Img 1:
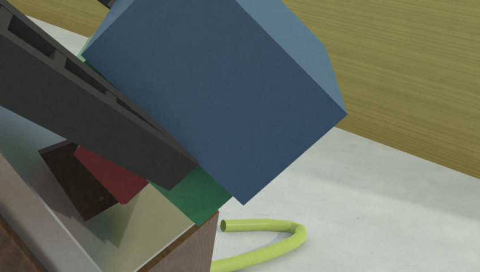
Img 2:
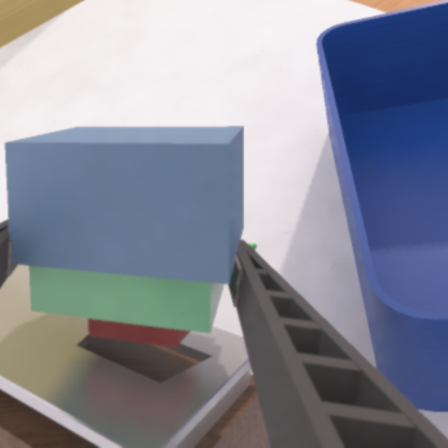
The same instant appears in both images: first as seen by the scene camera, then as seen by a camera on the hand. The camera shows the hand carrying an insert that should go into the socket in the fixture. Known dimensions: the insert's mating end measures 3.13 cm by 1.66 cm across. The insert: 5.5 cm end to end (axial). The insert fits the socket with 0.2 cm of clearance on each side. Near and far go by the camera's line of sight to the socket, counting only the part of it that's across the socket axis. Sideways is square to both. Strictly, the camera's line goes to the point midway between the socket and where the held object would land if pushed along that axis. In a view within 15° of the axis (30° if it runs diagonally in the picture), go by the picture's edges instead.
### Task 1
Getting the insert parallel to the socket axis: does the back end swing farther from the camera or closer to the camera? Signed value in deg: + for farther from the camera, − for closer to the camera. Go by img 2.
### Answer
-1
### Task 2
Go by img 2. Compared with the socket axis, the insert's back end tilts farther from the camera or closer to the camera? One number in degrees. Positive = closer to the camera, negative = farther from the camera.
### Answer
-1
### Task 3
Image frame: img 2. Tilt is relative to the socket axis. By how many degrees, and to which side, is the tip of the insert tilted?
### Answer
3° to the right
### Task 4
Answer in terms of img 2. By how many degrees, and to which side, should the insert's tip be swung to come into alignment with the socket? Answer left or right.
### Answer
3 degrees, left
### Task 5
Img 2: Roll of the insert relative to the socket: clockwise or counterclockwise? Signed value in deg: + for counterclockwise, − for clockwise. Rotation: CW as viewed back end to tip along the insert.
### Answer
19
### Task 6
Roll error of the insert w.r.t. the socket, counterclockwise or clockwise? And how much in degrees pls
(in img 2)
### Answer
19° counterclockwise
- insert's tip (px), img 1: (106, 157)
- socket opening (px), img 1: (91, 171)
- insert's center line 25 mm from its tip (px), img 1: (176, 90)
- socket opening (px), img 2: (137, 348)
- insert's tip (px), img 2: (139, 328)
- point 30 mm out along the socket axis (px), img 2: (141, 244)
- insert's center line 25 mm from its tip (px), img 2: (137, 240)
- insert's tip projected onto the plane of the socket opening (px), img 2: (139, 348)
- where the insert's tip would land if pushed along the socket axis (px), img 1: (90, 172)
